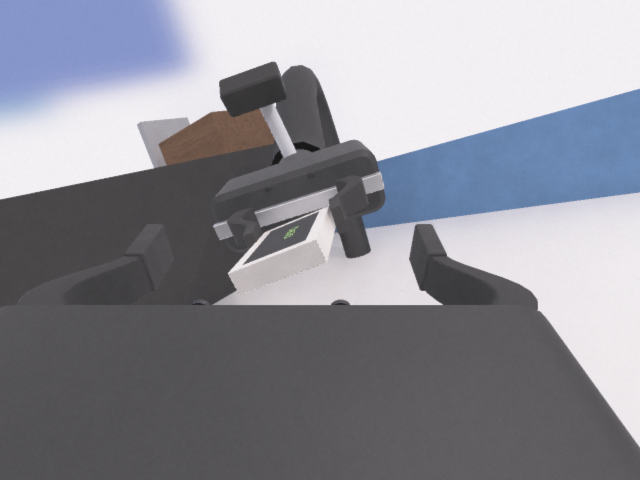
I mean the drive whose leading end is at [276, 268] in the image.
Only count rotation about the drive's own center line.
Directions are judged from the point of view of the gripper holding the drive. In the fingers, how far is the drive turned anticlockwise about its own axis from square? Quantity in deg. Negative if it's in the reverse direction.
-6
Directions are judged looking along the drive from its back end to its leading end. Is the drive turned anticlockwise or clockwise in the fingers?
clockwise
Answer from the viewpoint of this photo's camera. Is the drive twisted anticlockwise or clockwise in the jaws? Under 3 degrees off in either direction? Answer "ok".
anticlockwise
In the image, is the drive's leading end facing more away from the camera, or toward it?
toward
